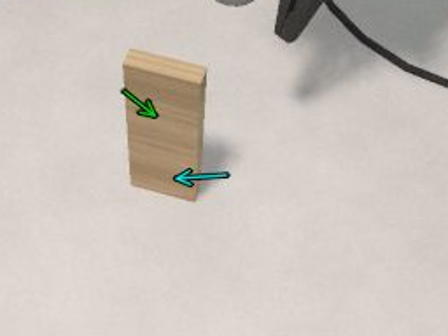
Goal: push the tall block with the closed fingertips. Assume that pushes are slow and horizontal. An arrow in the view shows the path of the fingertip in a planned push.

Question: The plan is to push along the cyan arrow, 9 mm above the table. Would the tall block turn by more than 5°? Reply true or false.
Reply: true
